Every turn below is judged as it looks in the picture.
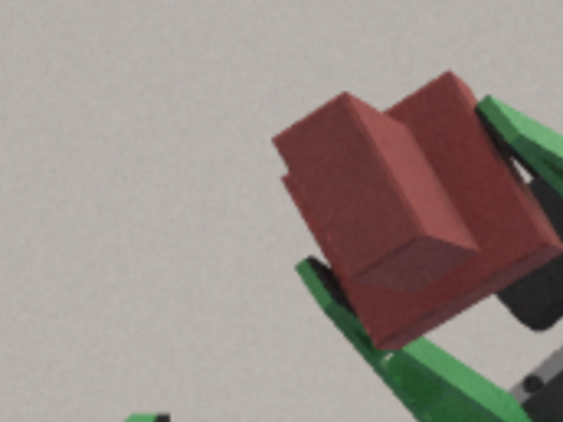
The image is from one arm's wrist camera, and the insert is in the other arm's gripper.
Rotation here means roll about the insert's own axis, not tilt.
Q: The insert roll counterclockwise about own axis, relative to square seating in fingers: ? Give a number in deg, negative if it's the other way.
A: -10

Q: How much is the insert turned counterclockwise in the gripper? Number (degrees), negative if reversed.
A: -10
